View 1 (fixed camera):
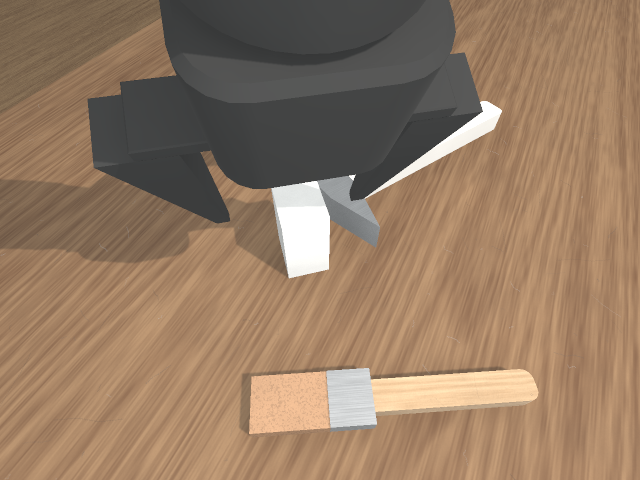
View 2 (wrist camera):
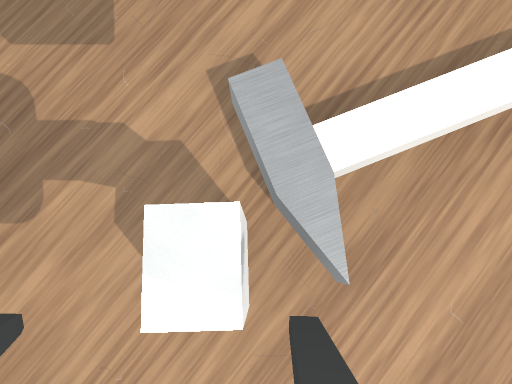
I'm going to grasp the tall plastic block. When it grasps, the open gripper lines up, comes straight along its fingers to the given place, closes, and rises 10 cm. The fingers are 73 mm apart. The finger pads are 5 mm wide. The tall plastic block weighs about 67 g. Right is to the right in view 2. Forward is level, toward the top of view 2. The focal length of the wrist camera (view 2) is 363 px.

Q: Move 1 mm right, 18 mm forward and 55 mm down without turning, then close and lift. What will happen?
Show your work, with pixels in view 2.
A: Open fingertips: (112, 257) and (281, 258)
Their height above the table: 18 mm
Way in: clear.
The fingers overlap it by 49 mm from their tips.
Width at the pads: 31 mm
Once gripped, the pads press on it head-on.
Weight: about 67 g
Center of mass: (206, 264)
The pads can hold that.
Answer: It's held firmly, and lifts cleanly.

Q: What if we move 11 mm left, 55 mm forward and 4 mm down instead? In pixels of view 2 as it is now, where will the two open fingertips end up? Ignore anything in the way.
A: (17, 135) and (250, 135)
